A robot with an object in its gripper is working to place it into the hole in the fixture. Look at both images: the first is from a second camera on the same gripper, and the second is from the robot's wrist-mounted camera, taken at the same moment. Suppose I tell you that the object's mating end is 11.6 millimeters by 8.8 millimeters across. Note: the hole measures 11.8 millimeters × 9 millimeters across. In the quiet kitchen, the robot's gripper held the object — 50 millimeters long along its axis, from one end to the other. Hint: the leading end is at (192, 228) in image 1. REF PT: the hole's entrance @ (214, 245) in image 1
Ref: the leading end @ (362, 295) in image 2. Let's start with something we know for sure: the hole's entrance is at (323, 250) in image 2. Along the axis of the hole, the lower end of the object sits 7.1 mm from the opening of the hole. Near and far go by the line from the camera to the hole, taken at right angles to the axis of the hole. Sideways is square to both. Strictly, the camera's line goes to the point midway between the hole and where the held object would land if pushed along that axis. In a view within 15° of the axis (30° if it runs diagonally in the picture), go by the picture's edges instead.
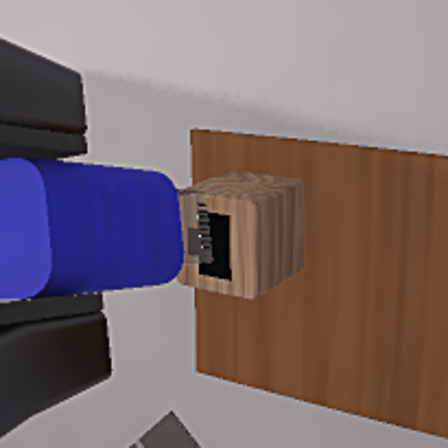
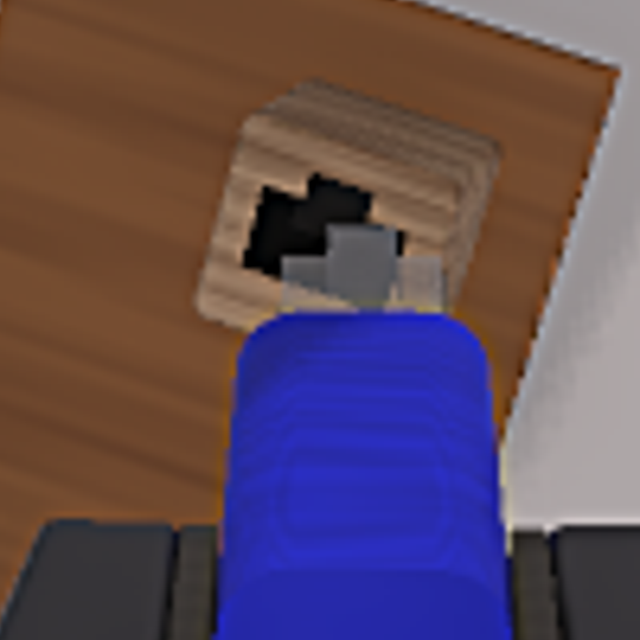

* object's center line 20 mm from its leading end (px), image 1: (132, 229)
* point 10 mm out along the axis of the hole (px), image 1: (181, 261)
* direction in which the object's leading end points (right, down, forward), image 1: [0.56, 0.00, 0.83]
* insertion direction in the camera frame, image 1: [0.66, -0.25, 0.71]
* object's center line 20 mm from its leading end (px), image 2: (362, 419)
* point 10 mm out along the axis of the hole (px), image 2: (289, 279)
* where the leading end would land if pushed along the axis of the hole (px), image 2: (383, 273)
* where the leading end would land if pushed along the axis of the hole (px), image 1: (214, 218)
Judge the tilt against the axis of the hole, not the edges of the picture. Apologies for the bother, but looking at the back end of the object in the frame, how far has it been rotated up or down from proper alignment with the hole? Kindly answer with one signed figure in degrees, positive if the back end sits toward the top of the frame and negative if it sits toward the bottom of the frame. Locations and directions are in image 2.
-11°
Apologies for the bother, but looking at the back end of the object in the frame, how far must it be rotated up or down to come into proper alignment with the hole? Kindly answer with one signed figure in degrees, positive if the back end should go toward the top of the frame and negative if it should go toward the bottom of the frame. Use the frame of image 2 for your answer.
+11°
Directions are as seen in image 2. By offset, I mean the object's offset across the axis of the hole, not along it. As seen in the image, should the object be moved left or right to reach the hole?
Left
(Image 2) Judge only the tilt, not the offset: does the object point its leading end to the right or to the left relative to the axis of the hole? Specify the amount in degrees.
left, 13°
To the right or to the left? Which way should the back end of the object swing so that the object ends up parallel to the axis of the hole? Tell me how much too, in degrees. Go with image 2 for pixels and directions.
left, 13°
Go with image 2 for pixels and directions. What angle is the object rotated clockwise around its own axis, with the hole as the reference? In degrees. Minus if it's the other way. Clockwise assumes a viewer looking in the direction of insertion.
-14
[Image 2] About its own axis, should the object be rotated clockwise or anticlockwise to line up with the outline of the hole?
clockwise
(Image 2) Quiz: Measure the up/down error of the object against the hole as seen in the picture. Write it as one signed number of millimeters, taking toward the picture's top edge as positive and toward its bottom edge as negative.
-1.6 mm
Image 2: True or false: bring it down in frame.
False
